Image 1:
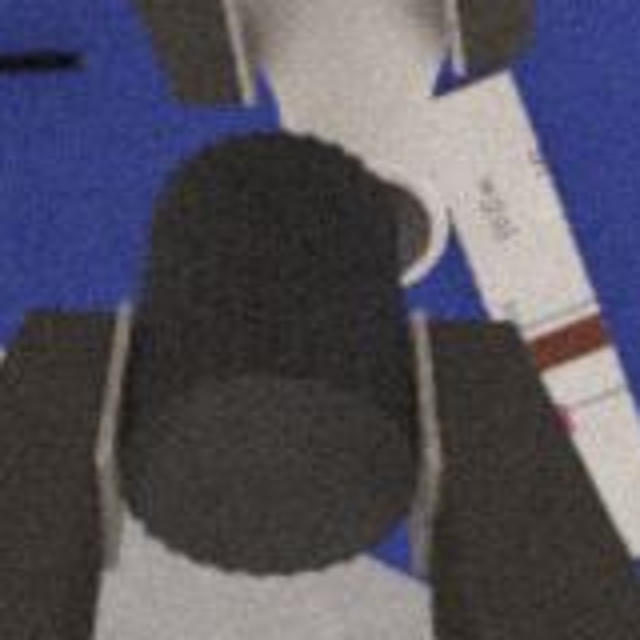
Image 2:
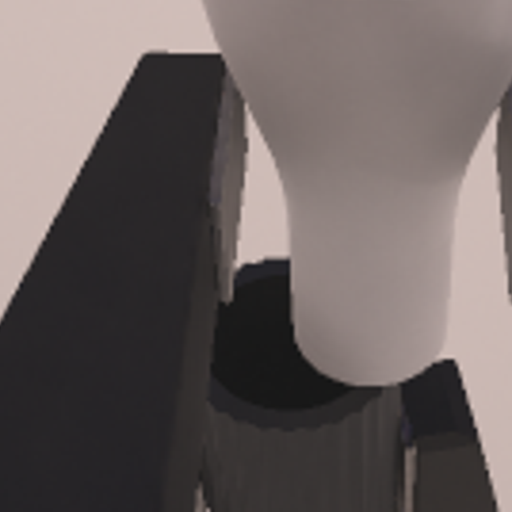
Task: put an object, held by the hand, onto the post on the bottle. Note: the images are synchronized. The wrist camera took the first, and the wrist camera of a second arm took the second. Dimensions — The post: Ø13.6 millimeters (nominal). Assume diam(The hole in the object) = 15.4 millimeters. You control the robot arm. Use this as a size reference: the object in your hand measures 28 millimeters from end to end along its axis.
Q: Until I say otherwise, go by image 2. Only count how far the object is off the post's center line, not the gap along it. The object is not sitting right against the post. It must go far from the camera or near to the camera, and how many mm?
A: Far from the camera, by 1.2 mm.
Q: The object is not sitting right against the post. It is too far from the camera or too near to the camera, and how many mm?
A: Too near to the camera, by 1.2 mm.
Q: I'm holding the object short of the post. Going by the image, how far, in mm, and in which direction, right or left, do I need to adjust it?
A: 7.2 mm, right
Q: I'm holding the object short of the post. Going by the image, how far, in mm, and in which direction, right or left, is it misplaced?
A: 7.2 mm, left
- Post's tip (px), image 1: (363, 233)
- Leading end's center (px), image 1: (273, 230)
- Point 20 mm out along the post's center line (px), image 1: (374, 402)
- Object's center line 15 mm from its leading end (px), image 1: (271, 353)
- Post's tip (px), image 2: (370, 326)
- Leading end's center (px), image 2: (289, 339)
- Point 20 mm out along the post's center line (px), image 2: (370, 438)
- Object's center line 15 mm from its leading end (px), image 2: (295, 425)
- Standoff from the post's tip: 0.1 mm
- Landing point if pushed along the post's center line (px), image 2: (289, 339)
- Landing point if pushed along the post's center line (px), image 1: (273, 229)
